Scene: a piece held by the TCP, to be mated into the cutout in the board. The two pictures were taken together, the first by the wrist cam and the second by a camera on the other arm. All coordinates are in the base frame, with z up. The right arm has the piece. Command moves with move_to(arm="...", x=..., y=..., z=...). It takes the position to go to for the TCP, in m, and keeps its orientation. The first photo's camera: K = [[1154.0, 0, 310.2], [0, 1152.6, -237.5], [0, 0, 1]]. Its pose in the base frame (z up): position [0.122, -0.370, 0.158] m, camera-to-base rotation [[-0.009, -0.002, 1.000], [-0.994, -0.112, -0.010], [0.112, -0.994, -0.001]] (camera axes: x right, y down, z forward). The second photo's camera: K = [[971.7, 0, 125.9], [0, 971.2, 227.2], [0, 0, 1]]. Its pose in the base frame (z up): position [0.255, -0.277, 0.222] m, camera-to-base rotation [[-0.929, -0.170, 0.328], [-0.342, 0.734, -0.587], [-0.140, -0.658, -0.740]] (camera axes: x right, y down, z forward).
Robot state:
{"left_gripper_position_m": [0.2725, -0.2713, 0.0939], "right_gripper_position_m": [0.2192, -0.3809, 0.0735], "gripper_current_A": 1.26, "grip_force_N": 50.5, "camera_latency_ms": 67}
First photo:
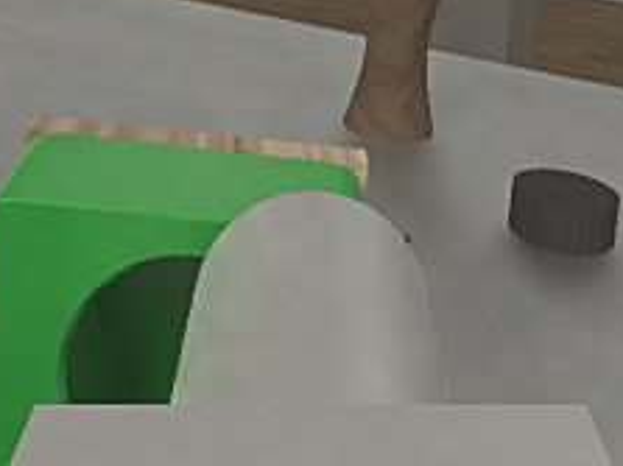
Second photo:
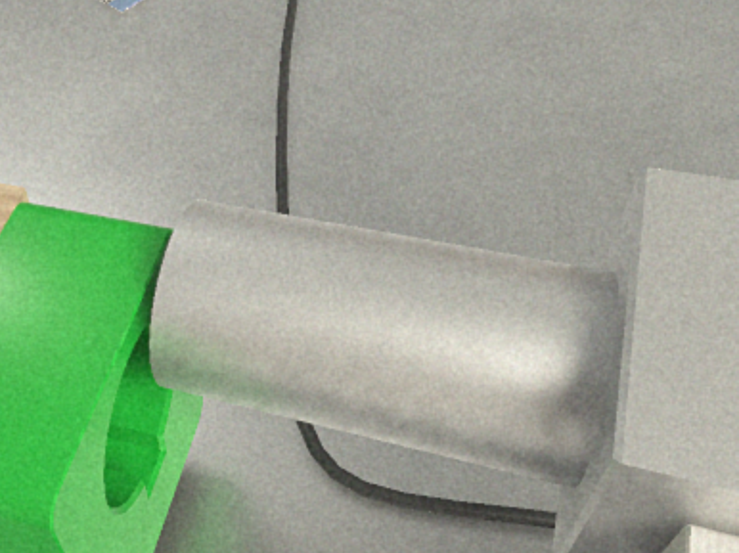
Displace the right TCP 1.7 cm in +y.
move_to(arm="right", x=0.2192, y=-0.3639, z=0.0735)

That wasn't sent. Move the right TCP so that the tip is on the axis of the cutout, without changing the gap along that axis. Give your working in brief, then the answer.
Now at [0.2192, -0.3809, 0.0735]
Move by [0.0000, 0.0195, -0.0149]
x: 0.2192 + 0.0000 = 0.2192
y: -0.3809 + 0.0195 = -0.3614
z: 0.0735 - 0.0149 = 0.0586
=> move_to(arm="right", x=0.2192, y=-0.3614, z=0.0586)
